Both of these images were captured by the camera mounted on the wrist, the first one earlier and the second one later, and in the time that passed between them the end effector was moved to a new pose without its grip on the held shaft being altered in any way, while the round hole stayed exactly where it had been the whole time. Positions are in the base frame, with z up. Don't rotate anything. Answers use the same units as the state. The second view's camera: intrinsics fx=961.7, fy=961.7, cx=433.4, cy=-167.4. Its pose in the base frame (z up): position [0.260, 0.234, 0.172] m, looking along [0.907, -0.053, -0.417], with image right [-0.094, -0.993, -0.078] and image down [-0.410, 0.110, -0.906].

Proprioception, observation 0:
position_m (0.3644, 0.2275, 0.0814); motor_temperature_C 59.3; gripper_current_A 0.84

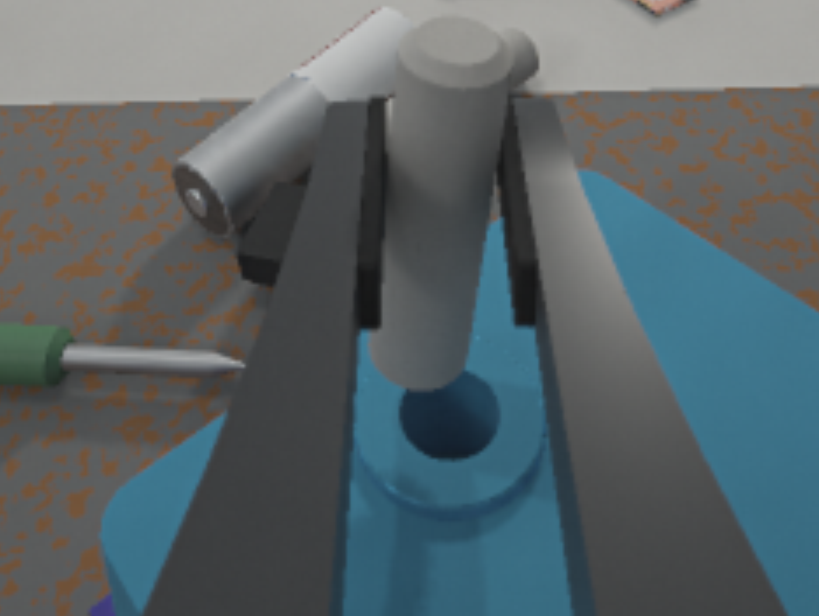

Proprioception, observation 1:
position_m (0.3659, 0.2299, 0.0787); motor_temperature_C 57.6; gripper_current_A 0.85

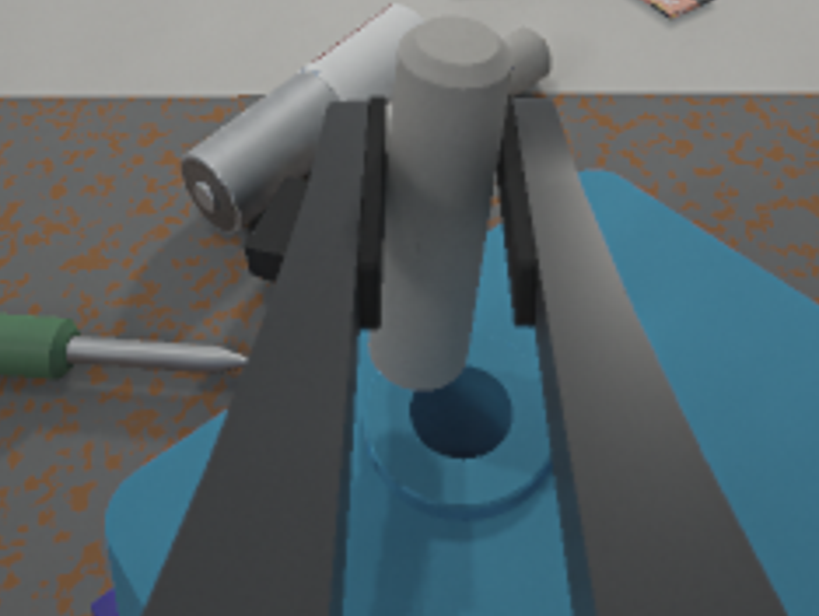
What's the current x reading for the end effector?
0.3659
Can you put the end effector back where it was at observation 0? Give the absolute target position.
(0.3644, 0.2275, 0.0814)
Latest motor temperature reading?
57.6 C
